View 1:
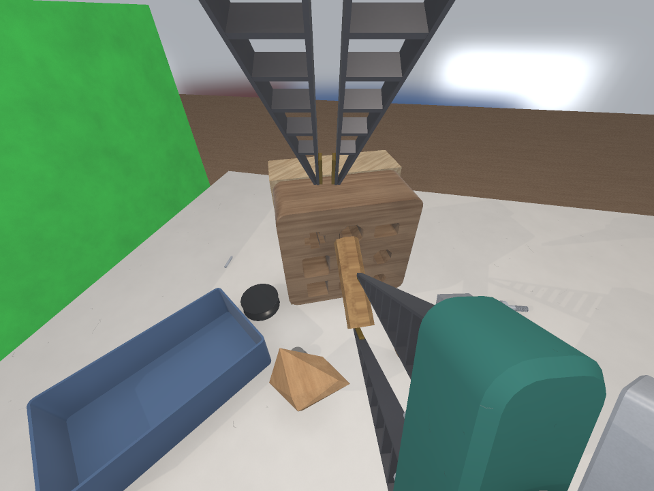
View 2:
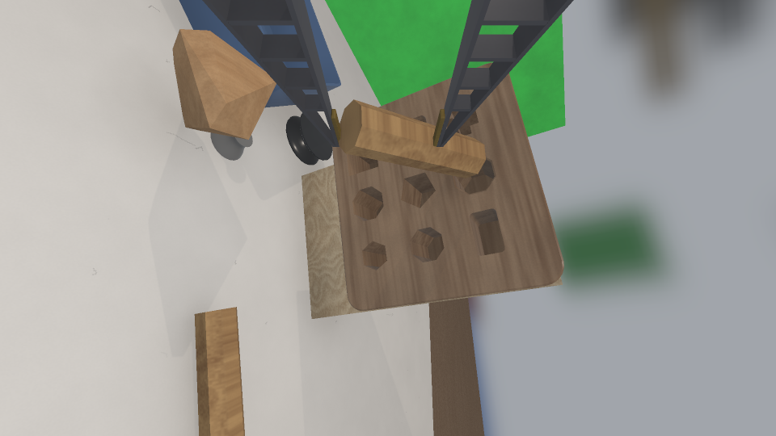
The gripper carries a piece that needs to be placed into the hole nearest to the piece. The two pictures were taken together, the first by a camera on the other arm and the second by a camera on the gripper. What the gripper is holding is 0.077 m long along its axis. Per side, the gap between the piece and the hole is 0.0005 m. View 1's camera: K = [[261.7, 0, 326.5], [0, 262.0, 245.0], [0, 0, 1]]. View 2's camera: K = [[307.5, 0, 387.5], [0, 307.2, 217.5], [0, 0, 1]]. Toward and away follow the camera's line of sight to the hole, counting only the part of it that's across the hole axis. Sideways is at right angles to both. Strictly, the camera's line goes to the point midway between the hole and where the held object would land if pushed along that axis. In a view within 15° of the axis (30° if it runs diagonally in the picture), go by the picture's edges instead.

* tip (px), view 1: (346, 240)
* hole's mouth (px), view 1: (351, 235)
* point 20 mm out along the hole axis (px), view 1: (357, 249)
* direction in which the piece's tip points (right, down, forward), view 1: [-0.14, -0.95, 0.29]
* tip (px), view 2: (469, 158)
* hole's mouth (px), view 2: (473, 174)
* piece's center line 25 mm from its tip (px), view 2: (437, 150)
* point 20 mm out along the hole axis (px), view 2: (467, 162)
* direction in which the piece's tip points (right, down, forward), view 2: [0.82, 0.07, 0.56]
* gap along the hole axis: 6.9 mm
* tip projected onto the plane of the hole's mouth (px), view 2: (471, 162)
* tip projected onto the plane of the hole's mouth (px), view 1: (344, 235)
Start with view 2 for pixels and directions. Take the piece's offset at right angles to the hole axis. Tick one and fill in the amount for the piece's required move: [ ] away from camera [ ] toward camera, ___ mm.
Toward camera, 6.9 mm
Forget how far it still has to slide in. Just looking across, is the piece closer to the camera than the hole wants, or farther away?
farther away
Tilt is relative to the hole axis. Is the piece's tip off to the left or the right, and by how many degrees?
The right, 31°
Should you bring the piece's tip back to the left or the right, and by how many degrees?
The left, 31°
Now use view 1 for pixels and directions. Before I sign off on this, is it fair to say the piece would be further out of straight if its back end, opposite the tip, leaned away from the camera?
Yes
